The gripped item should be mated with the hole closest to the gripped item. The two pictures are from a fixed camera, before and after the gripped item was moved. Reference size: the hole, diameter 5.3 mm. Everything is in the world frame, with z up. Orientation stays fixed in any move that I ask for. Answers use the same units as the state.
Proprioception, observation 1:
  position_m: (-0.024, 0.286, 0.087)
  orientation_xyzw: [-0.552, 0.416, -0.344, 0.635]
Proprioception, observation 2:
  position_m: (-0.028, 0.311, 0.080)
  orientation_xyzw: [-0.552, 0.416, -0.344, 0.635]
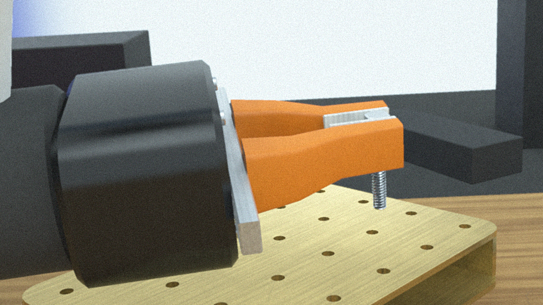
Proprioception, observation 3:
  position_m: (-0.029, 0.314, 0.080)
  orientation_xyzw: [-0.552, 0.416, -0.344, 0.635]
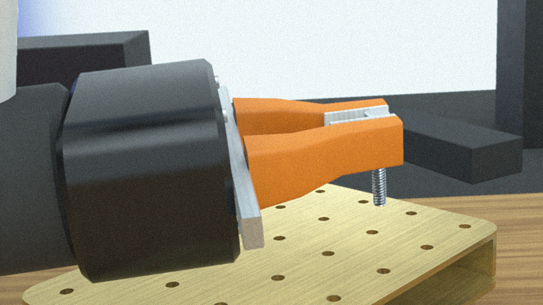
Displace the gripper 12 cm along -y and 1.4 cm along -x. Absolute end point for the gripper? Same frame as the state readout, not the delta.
(-0.043, 0.194, 0.080)
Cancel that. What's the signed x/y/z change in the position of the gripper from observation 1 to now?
(-0.005, 0.028, -0.007)
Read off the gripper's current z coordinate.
0.080
